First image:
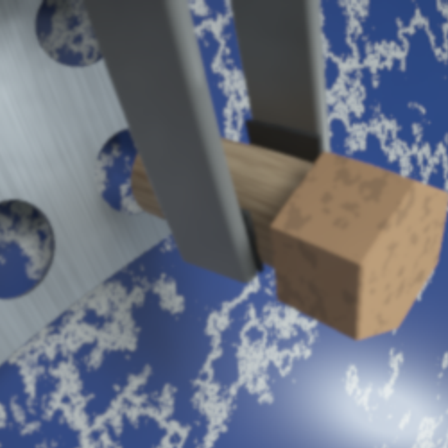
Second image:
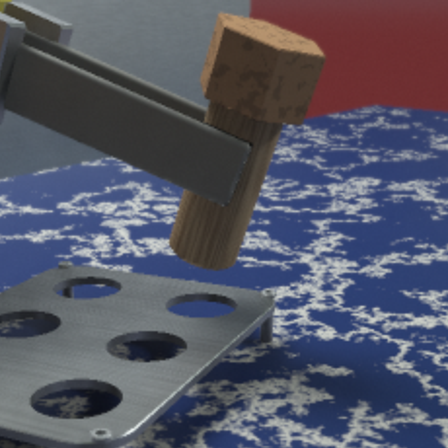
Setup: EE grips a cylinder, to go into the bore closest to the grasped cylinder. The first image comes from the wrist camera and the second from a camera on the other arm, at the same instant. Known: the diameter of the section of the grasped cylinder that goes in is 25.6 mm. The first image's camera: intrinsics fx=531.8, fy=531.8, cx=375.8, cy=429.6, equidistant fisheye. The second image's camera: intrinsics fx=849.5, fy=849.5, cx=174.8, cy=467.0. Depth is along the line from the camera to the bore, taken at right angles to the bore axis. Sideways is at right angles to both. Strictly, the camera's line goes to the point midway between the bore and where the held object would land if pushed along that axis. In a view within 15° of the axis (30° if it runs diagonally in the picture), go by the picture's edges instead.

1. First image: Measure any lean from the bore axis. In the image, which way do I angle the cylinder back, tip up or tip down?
Tip down

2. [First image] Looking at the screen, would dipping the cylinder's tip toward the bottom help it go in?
Yes

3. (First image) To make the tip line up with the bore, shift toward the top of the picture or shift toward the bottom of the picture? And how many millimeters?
1.3 mm up

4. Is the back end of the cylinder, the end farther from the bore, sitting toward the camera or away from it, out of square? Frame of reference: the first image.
Away from it

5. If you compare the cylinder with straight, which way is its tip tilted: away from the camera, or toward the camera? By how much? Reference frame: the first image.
Toward the camera, 6 degrees

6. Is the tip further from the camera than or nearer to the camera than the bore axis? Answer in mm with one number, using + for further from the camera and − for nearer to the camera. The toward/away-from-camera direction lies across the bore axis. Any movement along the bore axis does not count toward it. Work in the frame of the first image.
-1.6

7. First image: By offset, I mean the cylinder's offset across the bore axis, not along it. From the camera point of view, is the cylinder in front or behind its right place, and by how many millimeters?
In front, 1.6 mm
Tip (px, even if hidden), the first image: [165, 170]
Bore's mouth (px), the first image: [135, 170]
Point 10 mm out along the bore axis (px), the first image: [151, 167]
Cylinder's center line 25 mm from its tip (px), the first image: [227, 191]
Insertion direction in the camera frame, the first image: [-0.81, -0.29, 0.51]
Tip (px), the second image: [201, 255]
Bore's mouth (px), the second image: [201, 305]
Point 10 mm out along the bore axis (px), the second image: [201, 279]
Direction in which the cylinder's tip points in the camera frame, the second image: [-0.27, 0.76, 0.59]
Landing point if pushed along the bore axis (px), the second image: [200, 306]
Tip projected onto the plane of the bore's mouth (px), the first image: [130, 175]

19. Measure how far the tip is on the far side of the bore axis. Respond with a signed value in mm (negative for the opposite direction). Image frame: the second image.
-2.0

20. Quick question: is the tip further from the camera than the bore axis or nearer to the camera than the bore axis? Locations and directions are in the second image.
Nearer
